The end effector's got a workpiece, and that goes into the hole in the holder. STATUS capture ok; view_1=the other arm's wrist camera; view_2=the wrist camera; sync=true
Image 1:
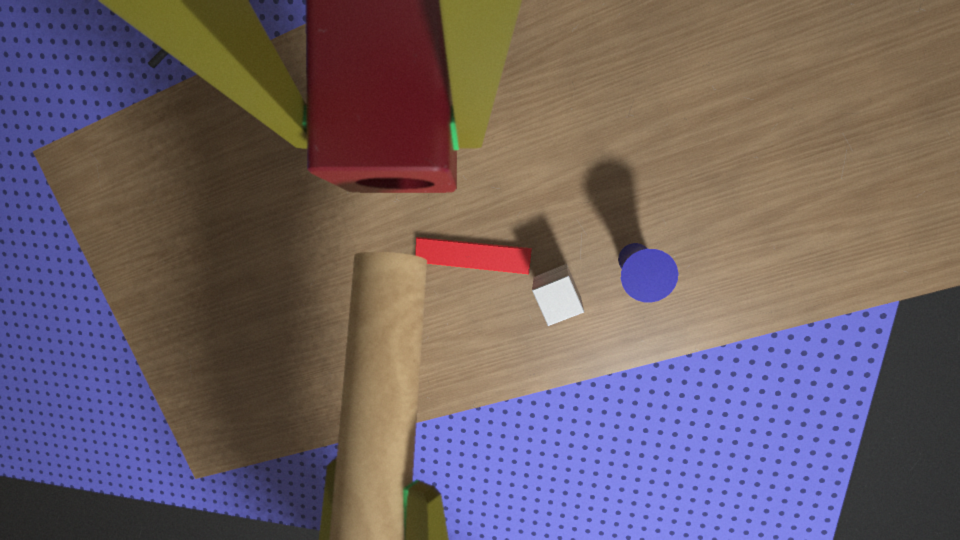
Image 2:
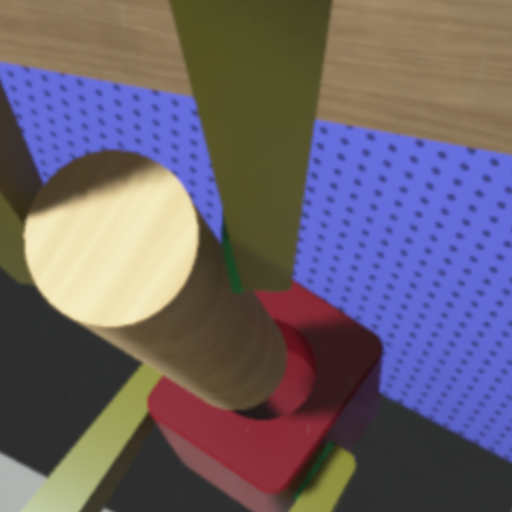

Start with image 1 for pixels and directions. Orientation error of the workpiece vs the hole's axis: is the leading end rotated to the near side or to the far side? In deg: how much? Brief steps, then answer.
If it were straight, the workpiece would be seen about 90° from end-on
It's seen about 81° from end-on
Its back end leans 90 - 81 = 9° to the near side, so its leading end points to the far side
Answer: Far side, 9°
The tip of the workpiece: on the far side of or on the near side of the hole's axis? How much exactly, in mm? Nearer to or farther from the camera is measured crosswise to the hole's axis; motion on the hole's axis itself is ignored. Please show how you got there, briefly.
Image 1: leading end at (391, 258), hole at (395, 183)
Image 2: leading end at (235, 357), hole at (263, 368)
Let g be the gap along the axis, d the offset away from image 1's camera, and s the offset to the right in image 1
s ≈ -1.4 mm
In image 1 it looks 20.5 mm out along the axis: 0.99 g + 0.15 d = 20.5
In image 2 it looks -4.6 mm across the axis (right is positive): 0.86 d - 0.5 s = -4.6
Solving: g = 21.6 mm, d = -6.2 mm
Answer: Near side, 6.2 mm
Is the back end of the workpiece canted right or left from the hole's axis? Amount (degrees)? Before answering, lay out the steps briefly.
Leading end at (391, 258)
50 mm back along its center line: (376, 446)
If it were straight, that would be at (392, 436)
The difference has a component of 14.5 px left
At about 3.76 px/mm, that's 14.5 / 3.76 = 3.9 mm
Its back end leans asin(3.9 / 50) = 4° that way, so its leading end points right
Answer: Left, 4°
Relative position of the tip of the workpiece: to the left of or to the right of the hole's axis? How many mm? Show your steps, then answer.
Leading end at (391, 258), hole at (395, 183)
Gap along the axis ≈ 21.6 mm
Pushed straight in, it lands at (390, 180)
Its miss has a component of 4.9 px left
Scale that way ≈ 3.59 px/mm
Offset = 4.9 / 3.59 = 1.4 mm
Answer: Left, 1.4 mm
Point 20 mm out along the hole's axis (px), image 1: (395, 252)
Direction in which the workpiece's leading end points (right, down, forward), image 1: [0.05, -0.99, 0.15]
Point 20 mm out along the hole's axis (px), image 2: (254, 334)
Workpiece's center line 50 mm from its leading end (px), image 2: (172, 297)
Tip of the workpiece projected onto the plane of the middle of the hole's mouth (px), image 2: (246, 392)
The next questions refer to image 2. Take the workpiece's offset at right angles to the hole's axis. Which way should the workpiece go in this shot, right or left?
It should go right.
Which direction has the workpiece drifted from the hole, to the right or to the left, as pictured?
It has drifted to the left.
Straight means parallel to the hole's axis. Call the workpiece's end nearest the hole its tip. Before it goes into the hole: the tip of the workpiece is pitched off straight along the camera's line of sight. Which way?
Away from the lens
